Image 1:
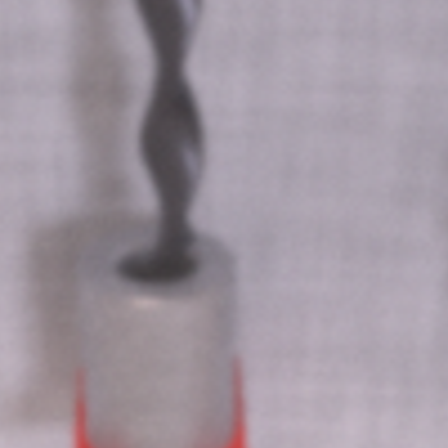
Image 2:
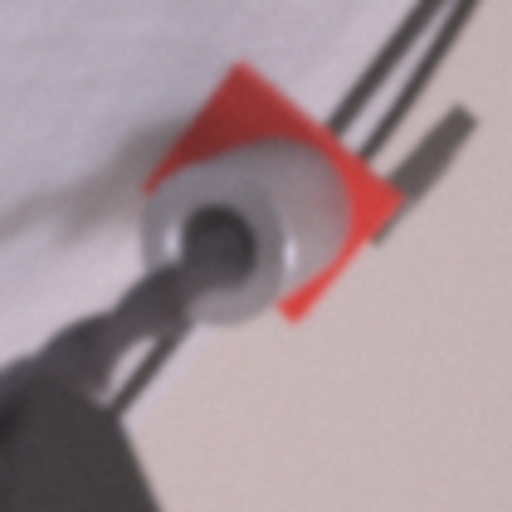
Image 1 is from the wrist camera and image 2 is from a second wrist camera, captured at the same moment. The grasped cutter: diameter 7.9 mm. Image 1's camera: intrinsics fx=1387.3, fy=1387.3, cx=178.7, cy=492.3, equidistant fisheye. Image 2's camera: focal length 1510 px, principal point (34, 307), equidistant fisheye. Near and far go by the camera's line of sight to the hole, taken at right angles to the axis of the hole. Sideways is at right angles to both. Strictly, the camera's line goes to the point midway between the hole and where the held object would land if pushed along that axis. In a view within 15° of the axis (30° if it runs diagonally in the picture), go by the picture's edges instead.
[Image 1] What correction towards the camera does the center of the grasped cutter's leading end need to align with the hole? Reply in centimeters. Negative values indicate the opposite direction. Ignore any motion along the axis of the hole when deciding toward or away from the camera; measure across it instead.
-0.31

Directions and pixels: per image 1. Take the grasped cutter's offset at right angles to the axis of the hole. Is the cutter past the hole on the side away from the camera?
No

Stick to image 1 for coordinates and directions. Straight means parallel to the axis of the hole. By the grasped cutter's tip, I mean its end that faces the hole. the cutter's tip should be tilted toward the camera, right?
yes

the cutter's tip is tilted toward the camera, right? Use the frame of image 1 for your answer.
no

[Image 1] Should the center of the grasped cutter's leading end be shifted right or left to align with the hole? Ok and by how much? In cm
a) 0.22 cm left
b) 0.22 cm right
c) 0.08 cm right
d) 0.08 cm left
a

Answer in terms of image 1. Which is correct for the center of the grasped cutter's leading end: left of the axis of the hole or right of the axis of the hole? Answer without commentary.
Right
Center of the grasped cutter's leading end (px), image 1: (174, 247)
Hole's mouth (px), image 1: (156, 260)
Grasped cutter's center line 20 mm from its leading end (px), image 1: (170, 99)
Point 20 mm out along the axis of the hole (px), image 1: (153, 115)
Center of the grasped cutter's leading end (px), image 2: (231, 257)
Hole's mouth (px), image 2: (213, 247)
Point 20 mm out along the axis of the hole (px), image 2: (148, 283)
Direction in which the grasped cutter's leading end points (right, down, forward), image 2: [0.45, -0.26, 0.85]
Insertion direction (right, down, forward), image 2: [0.47, -0.23, 0.85]
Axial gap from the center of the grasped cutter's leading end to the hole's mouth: 0.36 cm
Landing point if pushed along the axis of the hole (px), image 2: (242, 251)
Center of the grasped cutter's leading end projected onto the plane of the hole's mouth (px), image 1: (174, 272)

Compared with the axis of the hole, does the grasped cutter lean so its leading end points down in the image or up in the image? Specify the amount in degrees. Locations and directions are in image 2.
2° up
